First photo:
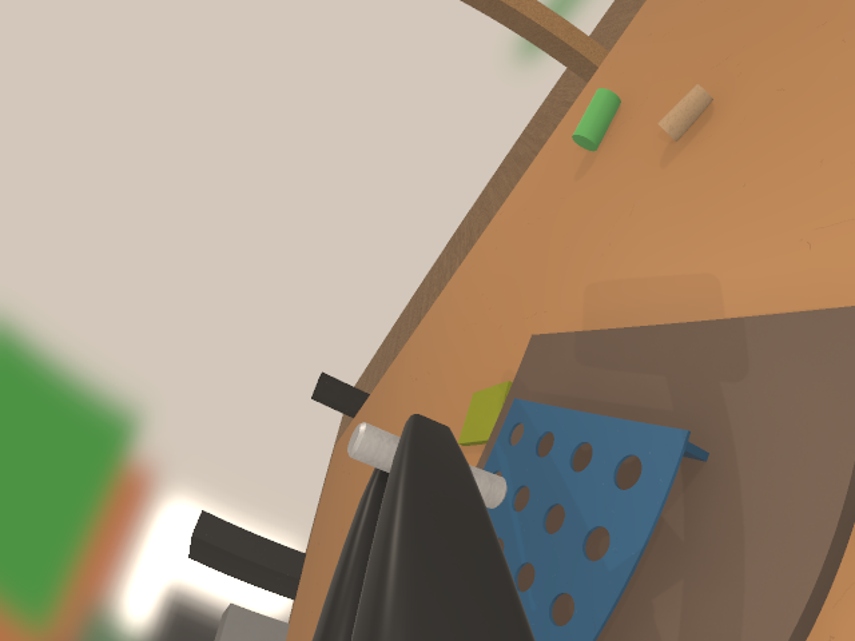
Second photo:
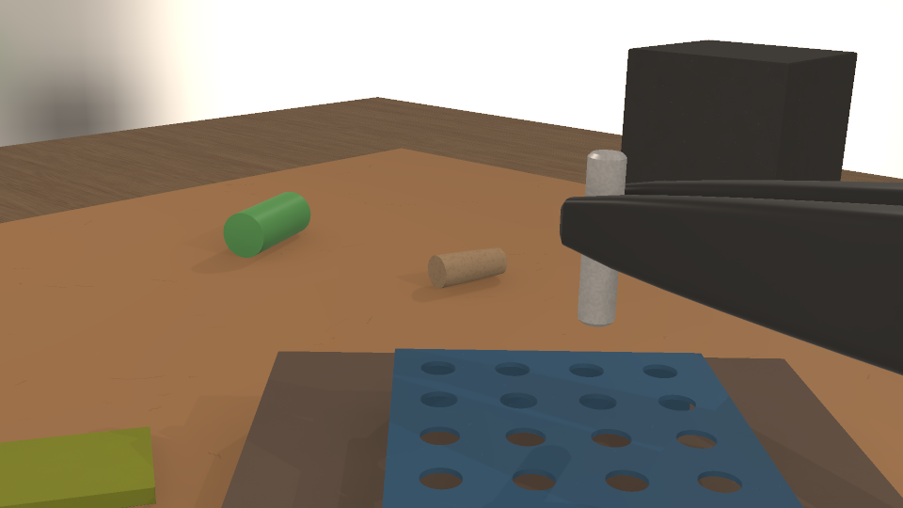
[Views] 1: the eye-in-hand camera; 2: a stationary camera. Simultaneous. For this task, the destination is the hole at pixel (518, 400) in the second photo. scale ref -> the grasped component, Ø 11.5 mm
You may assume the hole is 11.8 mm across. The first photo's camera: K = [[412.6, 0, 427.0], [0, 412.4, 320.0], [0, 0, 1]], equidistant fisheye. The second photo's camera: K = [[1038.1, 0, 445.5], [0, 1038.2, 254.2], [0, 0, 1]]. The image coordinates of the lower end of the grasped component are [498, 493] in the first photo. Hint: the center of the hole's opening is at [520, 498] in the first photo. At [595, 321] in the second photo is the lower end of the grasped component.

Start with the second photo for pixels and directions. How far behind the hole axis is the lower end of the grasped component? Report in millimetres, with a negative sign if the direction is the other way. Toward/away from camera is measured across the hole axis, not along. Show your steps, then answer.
The second photo: tip at [595, 321], hole at [518, 400]
The first photo: tip at [498, 493], hole at [520, 498]
Let g be the gap along the axis, d the offset away from the second photo's camera, and s the offset to the right in the second photo
s ≈ 22.4 mm
In the second photo it looks 25.4 mm out along the axis: 0.91 g + 0.42 d - 0.02 s = 25.4
In the first photo it looks 0.7 mm across the axis (down is positive): -0.96 d + 0.28 s = 0.7
Solving: g = 25.7 mm, d = 5.8 mm
=> 5.8

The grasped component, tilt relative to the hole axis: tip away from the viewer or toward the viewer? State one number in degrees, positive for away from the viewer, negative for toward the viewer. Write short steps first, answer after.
If it were straight, the grasped component would be seen about 70° from end-on
It's seen about 70° from end-on
Its back end leans 70 - 70 = 0°
=> 0

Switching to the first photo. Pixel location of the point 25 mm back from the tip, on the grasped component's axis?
[435, 470]

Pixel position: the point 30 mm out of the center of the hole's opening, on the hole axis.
[460, 477]

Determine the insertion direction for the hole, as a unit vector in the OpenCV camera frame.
[0.86, 0.45, 0.23]

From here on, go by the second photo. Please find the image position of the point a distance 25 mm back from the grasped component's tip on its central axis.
[601, 243]

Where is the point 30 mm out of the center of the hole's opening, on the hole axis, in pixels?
[522, 310]

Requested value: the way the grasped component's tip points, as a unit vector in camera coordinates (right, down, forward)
[-0.02, 0.96, 0.29]

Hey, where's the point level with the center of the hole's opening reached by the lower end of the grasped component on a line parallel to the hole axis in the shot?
[590, 398]

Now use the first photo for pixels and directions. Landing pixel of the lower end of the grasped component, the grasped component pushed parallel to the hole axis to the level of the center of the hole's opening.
[553, 511]

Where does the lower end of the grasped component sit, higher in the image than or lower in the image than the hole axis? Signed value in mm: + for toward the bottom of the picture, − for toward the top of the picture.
0.8
